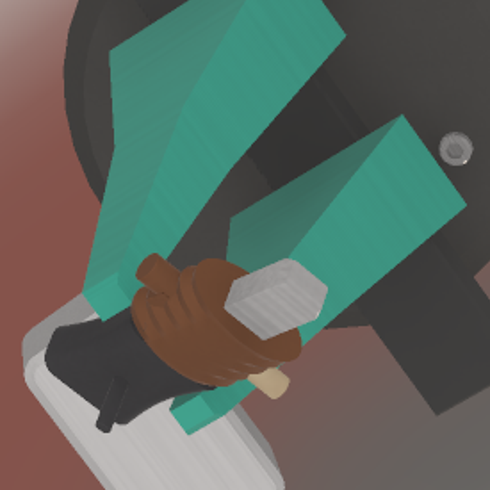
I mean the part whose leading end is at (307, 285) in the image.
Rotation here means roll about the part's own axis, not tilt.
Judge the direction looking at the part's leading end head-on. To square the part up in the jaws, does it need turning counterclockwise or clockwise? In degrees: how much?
clockwise, 19°
